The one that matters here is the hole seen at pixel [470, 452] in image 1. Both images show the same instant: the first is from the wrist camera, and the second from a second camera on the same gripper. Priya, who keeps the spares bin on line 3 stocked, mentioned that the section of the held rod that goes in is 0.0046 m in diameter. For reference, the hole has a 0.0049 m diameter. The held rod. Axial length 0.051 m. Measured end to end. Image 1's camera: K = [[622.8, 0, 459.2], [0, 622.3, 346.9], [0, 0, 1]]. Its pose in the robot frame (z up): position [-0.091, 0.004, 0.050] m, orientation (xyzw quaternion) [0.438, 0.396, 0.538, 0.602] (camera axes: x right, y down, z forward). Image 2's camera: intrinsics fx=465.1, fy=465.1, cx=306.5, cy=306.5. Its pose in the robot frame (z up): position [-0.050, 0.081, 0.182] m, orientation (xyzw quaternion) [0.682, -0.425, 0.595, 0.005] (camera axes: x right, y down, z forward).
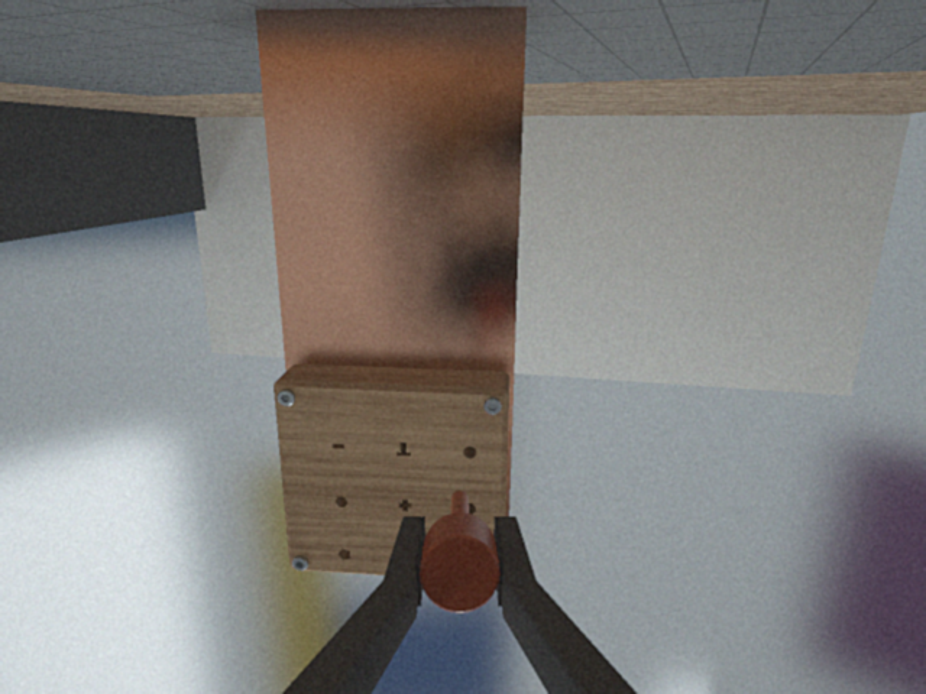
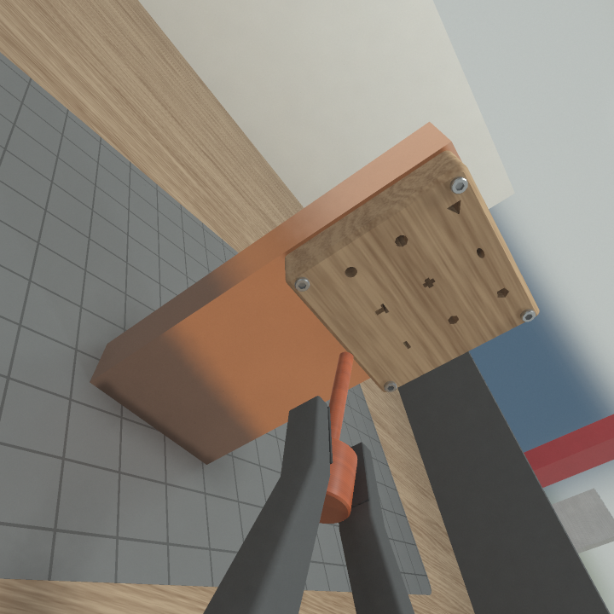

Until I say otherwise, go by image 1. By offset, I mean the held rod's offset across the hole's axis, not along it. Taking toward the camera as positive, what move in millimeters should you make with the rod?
-8.5 mm

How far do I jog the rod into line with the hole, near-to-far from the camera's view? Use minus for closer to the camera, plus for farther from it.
+8.5 mm

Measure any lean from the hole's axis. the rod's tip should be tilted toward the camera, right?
yes

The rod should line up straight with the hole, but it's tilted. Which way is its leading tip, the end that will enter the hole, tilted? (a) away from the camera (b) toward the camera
a

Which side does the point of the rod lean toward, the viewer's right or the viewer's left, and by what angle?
The viewer's left, 3°

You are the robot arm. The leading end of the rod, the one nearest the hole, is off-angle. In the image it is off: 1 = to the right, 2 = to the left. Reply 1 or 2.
2

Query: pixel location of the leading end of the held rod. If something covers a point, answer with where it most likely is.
x=459, y=498

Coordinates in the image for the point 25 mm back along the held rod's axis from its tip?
x=459, y=529

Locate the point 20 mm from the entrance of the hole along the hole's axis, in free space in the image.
x=465, y=481

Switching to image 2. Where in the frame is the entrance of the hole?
x=351, y=272

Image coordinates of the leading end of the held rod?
x=346, y=355

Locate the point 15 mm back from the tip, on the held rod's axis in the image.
x=339, y=391

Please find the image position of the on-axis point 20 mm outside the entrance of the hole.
x=358, y=300

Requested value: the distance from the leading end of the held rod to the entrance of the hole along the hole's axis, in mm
43.9

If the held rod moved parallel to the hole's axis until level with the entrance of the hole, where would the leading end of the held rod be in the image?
x=332, y=282

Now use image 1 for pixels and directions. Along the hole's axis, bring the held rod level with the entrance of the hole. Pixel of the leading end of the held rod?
x=471, y=430

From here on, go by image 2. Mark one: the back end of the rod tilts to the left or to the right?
left

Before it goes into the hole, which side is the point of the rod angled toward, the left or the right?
It's angled toward the right.
